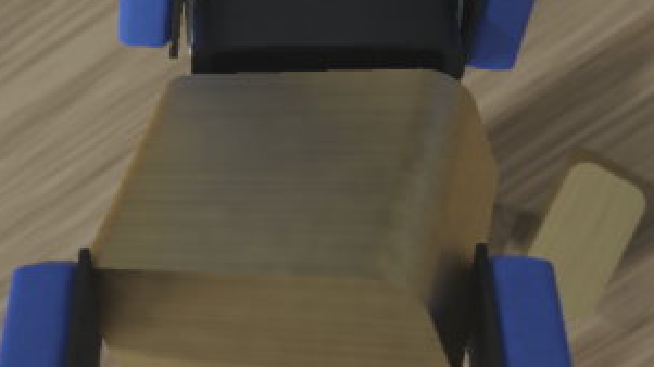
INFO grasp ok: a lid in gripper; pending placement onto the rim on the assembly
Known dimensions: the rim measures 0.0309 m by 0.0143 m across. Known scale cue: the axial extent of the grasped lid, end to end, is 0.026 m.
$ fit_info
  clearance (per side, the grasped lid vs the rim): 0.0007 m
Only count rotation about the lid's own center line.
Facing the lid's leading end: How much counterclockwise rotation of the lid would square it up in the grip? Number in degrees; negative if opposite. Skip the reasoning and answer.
17.7
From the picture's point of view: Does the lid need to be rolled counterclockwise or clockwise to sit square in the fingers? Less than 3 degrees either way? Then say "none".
Clockwise
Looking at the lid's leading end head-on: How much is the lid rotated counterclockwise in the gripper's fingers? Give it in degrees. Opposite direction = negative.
-17.7
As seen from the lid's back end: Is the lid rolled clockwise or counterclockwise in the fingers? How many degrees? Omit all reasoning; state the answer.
Counterclockwise, 17.7 degrees
